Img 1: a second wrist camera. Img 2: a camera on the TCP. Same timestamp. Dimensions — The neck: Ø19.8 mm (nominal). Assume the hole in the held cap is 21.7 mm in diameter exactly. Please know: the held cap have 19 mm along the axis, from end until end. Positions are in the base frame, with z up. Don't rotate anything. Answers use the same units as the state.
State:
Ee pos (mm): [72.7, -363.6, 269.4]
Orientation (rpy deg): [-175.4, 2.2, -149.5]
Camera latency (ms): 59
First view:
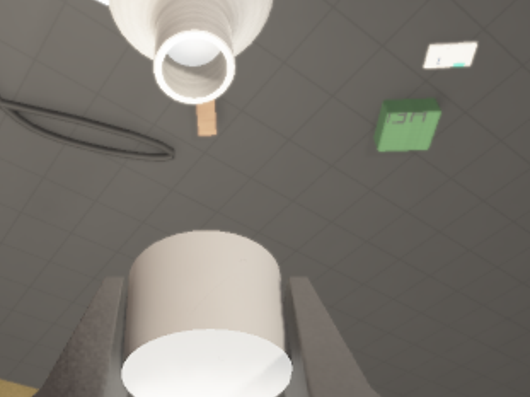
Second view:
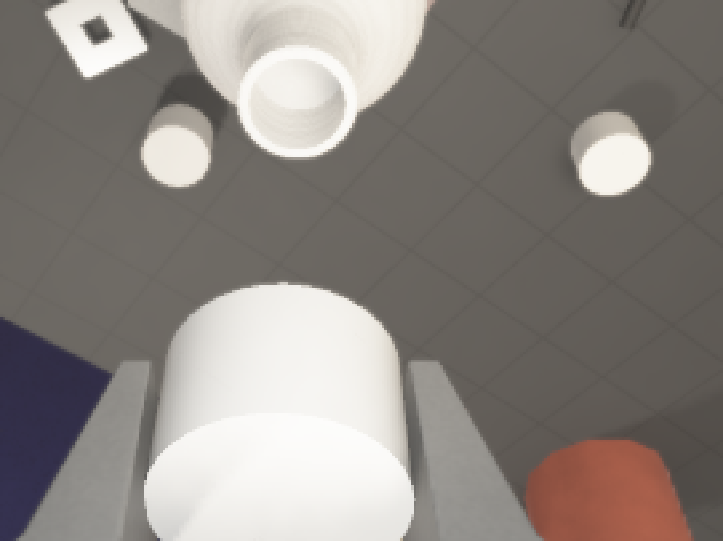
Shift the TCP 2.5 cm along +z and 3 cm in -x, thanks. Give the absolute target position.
[42.7, -363.6, 294.4]
